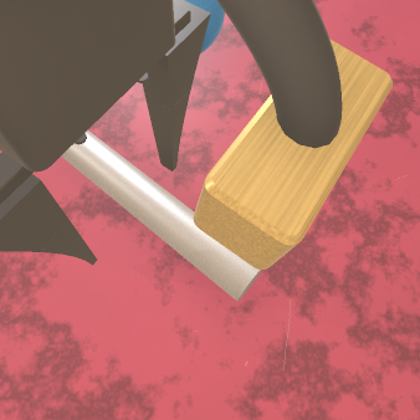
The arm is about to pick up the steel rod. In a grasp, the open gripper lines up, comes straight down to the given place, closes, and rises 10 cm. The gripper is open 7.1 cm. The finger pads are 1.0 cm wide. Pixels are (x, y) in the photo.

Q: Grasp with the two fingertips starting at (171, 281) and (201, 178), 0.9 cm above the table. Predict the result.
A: It swings in the fingers, since they grip too far from its center of mass.
